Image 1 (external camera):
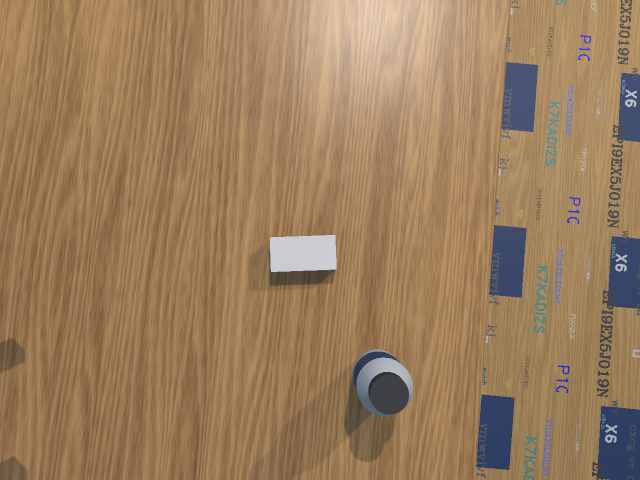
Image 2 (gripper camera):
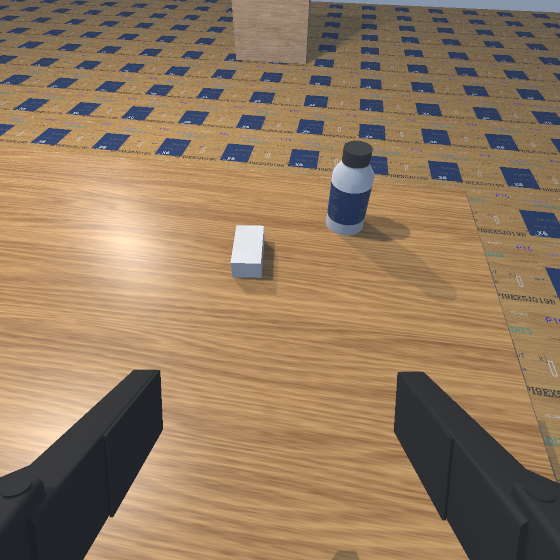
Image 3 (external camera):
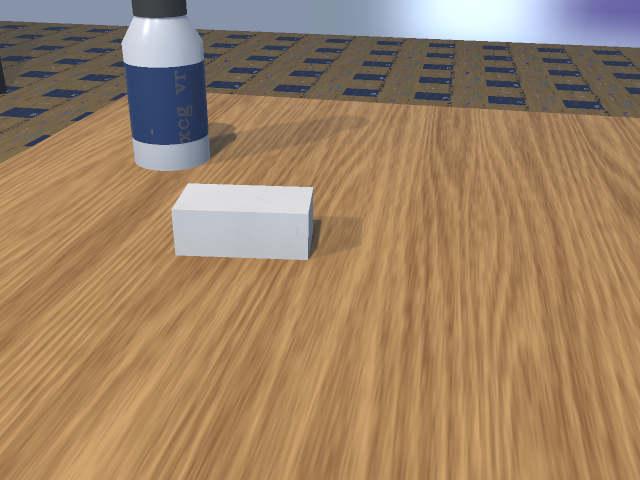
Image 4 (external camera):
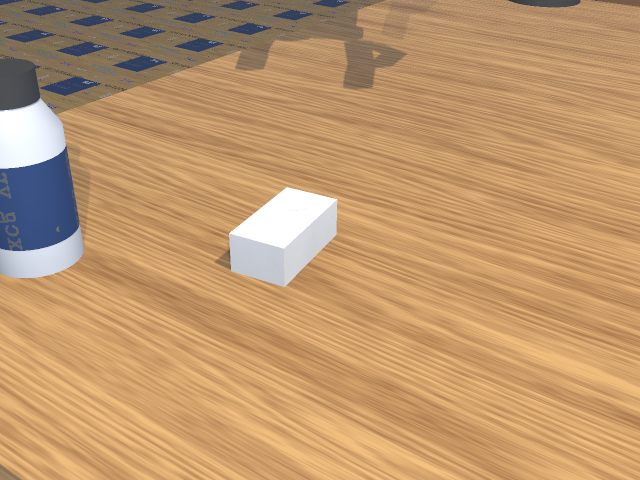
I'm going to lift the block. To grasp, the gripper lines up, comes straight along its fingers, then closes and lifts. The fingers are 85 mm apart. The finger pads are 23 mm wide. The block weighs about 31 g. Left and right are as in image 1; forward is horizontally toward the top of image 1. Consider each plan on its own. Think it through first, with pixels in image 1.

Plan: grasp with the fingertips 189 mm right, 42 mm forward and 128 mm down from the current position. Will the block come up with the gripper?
Open fingertips: (274, 207) and (279, 306)
Their height above the table: 16 mm
Way in: clear.
The fingers overlap it by 8 mm from their tips.
Width at the pads: 29 mm
Once gripped, the pads press on it head-on.
Weight: about 31 g
Center of mass: (303, 253)
The pads can hold that.
Answer: Yes.

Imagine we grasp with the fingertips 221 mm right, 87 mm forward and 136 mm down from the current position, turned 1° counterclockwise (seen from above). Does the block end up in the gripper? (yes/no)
Open fingertips: (310, 157) and (317, 253)
Their height above the table: 8 mm
Way in: a finger hits the block at (280, 266).
Answer: no

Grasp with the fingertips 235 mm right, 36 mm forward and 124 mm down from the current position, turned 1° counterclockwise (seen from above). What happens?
Open fingertips: (326, 213) and (333, 313)
Their height above the table: 20 mm
Way in: clear.
The fingers overlap it by 16 mm from their tips.
Width at the pads: 30 mm
Once gripped, the pads press on it head-on.
Weight: about 31 g
Center of mass: (303, 253)
The pads can hold that.
Answer: It's held firmly, and lifts cleanly.

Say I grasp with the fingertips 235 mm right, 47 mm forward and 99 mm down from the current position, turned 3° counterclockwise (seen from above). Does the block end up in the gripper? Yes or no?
Open fingertips: (325, 196) and (336, 301)
Their height above the table: 44 mm
Way in: clear.
Between the pads: nothing. They close 19 mm to the side of it.
Answer: No

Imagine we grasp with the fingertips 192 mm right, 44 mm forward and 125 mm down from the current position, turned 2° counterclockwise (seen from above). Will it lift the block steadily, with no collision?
Open fingertips: (275, 204) and (284, 303)
Their height above the table: 19 mm
Way in: clear.
The fingers overlap it by 8 mm from their tips.
Width at the pads: 29 mm
Once gripped, the pads press on it head-on.
Weight: about 31 g
Center of mass: (303, 253)
The pads can hold that.
Answer: Yes
